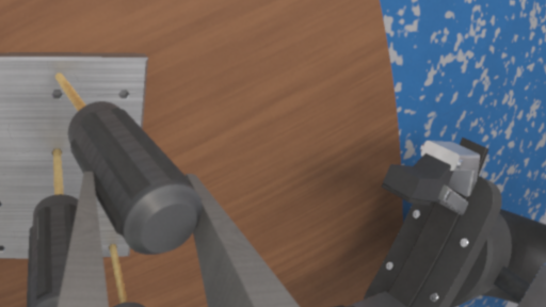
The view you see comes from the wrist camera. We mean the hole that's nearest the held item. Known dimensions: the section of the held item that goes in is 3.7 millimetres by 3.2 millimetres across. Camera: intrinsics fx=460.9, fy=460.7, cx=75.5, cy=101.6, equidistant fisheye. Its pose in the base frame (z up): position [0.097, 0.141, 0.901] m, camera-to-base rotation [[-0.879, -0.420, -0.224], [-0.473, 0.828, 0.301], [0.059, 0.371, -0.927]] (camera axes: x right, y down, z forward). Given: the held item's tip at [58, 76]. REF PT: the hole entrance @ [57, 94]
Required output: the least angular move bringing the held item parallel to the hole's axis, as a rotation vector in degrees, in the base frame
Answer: [-5, 11, 0]

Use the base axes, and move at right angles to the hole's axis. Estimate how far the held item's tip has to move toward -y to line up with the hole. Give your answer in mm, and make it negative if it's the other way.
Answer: -8

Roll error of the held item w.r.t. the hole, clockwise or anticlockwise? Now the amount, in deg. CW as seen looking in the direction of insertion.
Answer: Can't tell exactly from this view: probably between 27 degrees clockwise and 5 degrees anticlockwise. I'd look again from closer, or from another side.

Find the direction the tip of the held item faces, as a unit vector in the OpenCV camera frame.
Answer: [-0.26, -0.37, 0.89]

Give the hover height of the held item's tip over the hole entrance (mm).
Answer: 2 mm

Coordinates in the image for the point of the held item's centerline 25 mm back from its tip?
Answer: [74, 97]

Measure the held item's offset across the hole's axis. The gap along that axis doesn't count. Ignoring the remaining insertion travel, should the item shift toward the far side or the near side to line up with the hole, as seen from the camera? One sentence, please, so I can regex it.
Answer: It should shift toward the far side.

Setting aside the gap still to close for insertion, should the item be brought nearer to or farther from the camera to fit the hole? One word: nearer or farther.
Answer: farther

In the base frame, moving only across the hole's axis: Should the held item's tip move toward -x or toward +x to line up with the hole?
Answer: -x

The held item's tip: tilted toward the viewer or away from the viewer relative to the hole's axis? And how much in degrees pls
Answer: Toward, 1 degree

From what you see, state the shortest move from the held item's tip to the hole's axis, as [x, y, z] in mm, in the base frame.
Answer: [-3.6, 8.2, 0.0]

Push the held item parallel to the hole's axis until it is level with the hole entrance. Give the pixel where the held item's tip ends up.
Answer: [58, 74]

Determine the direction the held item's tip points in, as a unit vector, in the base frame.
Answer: [0.19, 0.09, -0.98]

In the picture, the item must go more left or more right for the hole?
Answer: More left
